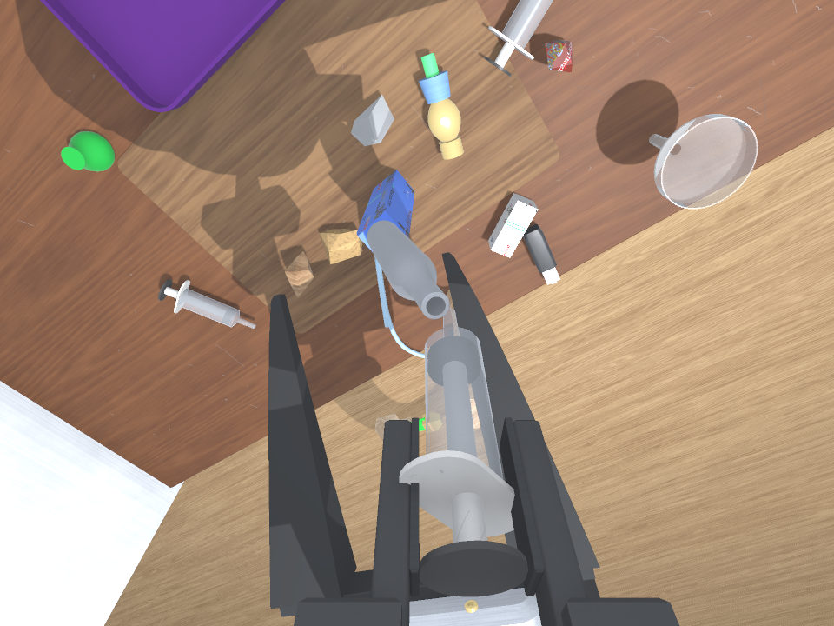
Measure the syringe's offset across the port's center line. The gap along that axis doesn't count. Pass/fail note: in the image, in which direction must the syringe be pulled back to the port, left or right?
Left
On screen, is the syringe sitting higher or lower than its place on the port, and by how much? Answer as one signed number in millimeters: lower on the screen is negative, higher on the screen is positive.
-1.8 mm
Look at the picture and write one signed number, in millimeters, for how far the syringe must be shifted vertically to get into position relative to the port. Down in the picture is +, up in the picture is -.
-1.8 mm
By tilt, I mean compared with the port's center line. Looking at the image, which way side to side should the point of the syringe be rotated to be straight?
Left
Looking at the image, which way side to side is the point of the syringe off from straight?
Right
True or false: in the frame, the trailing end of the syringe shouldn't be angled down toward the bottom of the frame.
True
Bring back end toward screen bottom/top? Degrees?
Toward screen top, 16°
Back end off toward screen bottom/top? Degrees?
Toward screen bottom, 16°
